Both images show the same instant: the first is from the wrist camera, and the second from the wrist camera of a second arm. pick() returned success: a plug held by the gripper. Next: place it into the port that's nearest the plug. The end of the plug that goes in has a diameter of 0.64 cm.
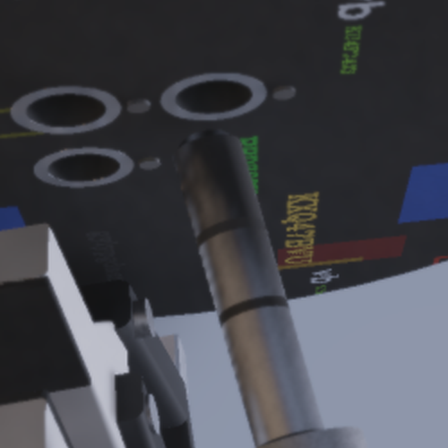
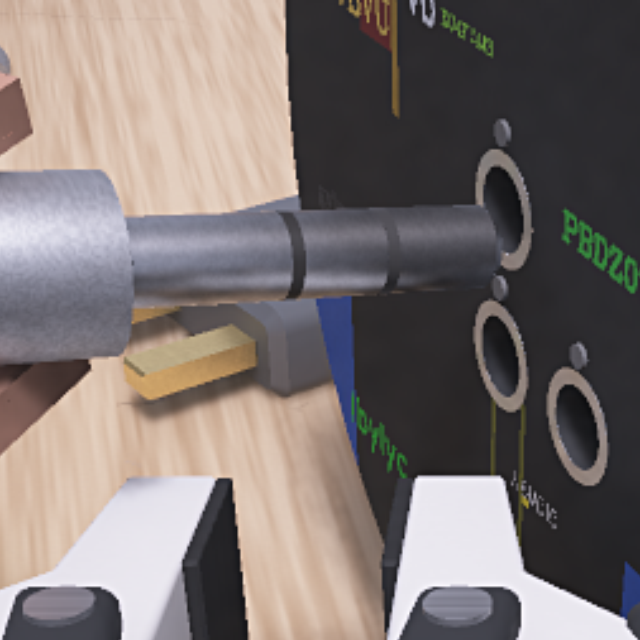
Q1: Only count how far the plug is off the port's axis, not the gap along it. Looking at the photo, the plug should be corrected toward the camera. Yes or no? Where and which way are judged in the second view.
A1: No

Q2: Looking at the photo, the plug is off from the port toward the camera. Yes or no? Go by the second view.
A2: Yes

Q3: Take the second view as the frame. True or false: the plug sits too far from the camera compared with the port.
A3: False

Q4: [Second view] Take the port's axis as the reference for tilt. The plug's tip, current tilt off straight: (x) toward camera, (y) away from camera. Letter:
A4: y

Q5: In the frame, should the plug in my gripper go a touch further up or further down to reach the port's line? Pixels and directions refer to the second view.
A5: up

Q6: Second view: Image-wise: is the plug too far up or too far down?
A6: Too far down

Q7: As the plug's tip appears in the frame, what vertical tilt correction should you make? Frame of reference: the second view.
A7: Tip tilted up
